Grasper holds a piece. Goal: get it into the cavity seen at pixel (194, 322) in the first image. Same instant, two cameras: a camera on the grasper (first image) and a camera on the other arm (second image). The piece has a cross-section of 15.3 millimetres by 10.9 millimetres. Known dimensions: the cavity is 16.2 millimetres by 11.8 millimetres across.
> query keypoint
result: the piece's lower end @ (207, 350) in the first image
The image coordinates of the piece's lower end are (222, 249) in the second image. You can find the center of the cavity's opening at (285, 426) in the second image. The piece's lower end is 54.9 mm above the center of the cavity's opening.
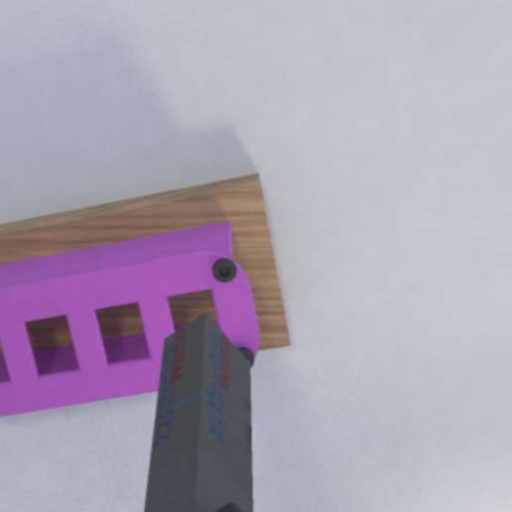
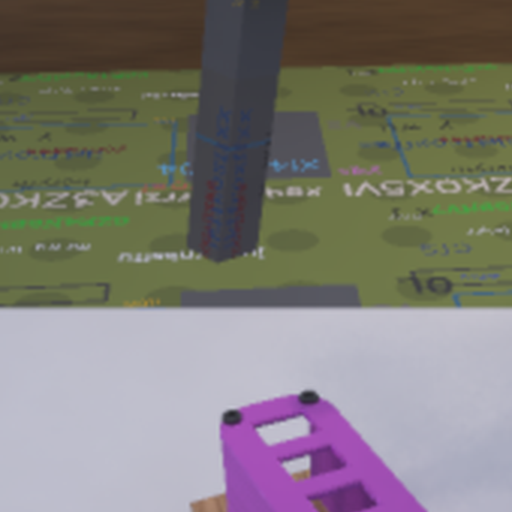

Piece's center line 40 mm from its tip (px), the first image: (201, 471)
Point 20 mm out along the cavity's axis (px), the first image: (192, 350)
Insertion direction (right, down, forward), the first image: [0.13, -0.30, 0.95]
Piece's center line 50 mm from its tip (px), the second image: (243, 47)
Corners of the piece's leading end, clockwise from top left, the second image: (186, 247), (226, 236), (257, 251), (217, 263)
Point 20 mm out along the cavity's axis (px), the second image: (282, 367)
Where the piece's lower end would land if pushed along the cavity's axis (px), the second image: (237, 425)
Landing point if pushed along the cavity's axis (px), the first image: (211, 273)

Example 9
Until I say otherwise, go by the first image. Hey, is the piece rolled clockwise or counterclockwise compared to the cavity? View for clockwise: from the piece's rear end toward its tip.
Counterclockwise

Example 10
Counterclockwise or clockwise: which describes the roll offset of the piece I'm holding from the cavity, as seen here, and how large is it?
Counterclockwise, 26°.

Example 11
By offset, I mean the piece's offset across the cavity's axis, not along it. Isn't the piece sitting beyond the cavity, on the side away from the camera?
No

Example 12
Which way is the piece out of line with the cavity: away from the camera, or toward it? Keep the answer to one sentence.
It is out of line toward the camera.

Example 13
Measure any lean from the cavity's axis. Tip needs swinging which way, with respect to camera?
Away from the camera.

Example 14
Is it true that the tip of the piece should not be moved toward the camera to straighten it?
Yes

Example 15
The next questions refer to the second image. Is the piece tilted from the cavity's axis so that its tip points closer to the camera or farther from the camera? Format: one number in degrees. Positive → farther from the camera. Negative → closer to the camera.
-1
